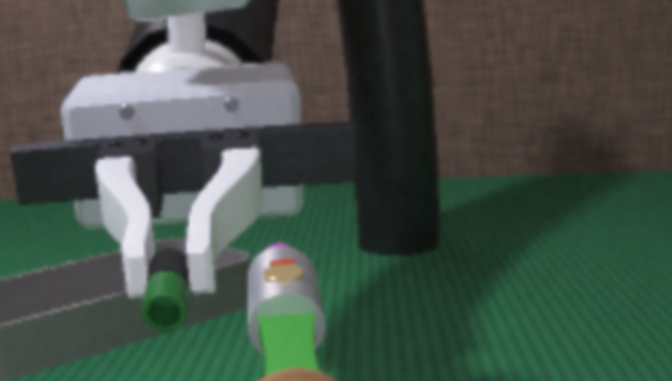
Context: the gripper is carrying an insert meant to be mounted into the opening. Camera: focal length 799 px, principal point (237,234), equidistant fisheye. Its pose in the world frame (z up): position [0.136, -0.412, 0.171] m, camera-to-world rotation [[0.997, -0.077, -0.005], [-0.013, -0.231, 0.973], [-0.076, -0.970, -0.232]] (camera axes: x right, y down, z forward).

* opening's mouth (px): (164,313)
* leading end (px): (279,258)
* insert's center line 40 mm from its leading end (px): (290,364)
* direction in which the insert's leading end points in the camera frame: [0.01, -0.37, 0.93]
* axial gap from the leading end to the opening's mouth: 11 mm
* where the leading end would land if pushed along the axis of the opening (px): (276,235)
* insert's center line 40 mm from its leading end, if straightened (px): (296,373)

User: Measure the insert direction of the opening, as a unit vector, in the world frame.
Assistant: [0.01, 0.98, 0.18]

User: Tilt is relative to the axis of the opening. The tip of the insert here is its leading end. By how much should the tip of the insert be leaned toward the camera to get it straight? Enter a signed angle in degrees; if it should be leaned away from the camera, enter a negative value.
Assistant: 2°

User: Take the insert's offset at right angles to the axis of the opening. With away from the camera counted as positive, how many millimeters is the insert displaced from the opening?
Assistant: -19 mm

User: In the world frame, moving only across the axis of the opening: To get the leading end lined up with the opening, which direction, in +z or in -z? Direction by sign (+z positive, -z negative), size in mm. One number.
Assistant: -16

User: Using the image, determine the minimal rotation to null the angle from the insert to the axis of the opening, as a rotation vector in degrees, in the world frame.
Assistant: [2, 0, 1]

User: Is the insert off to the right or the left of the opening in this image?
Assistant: The right

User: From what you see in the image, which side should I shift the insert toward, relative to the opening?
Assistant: The left
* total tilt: 3°
